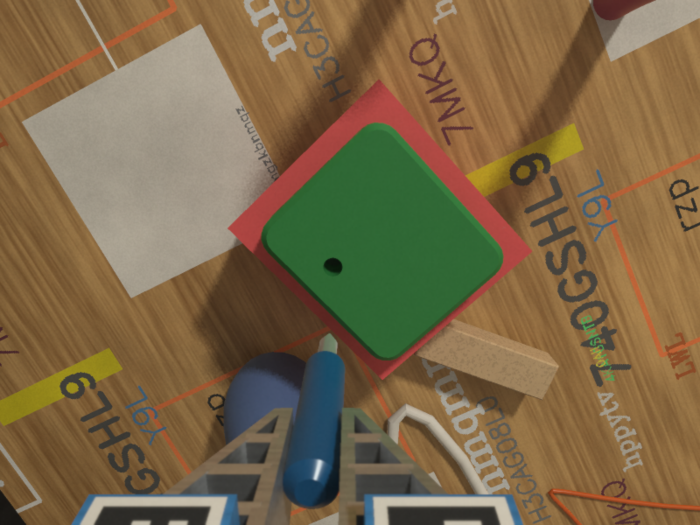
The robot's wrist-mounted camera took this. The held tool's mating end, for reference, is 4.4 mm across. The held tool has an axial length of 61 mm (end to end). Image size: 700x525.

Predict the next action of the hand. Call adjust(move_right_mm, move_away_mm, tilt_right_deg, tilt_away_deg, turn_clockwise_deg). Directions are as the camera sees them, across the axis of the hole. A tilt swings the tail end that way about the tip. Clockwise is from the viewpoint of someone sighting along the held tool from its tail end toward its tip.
adjust(-1.0, -9.6, 1, 0, 0)
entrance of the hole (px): (332, 267)
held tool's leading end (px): (329, 334)
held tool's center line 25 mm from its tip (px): (324, 379)
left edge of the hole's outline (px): (323, 266)
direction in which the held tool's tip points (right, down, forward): [0.01, -0.25, 0.97]
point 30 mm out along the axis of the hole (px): (329, 298)
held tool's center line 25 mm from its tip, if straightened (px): (325, 379)
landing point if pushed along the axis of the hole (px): (332, 298)
